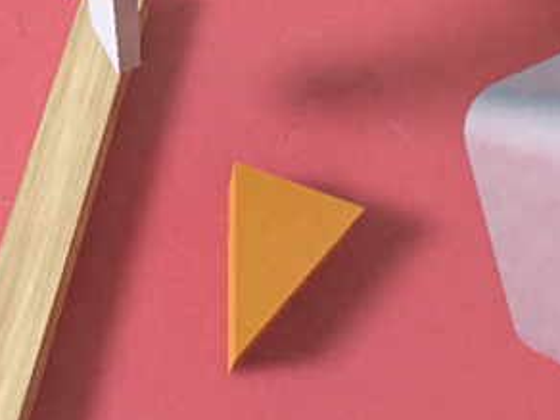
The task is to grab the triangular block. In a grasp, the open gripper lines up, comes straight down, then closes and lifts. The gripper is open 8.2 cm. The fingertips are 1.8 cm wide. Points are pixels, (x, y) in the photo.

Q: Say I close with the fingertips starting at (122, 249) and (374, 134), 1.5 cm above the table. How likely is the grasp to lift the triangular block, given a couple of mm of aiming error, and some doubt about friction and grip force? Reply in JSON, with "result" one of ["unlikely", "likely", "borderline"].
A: {"result": "borderline"}
